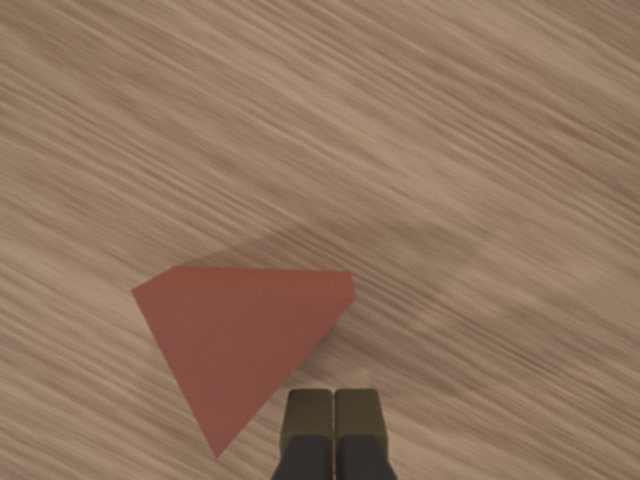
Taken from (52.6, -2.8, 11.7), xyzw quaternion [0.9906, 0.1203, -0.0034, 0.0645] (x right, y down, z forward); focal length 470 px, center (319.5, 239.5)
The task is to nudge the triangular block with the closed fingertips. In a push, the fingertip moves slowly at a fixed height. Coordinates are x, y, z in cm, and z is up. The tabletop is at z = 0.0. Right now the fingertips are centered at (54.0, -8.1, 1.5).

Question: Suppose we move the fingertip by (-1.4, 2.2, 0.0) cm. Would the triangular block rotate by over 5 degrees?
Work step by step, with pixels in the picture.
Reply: The push goes from (333, 417) to (297, 315).
In the picture, it goes mostly up.
The center of mass is at (245, 329).
The push's line passes right of the center of mass.
Pushing up, right of the center of mass, turns it counterclockwise.
Answer: Yes.

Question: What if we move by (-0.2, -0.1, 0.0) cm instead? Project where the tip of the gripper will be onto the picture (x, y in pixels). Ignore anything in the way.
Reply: (322, 420)

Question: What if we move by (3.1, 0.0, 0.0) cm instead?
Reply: (463, 448)

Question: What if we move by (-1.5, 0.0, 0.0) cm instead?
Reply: (270, 402)

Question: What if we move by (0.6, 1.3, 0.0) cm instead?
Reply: (372, 371)

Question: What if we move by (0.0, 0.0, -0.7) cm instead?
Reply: (333, 402)
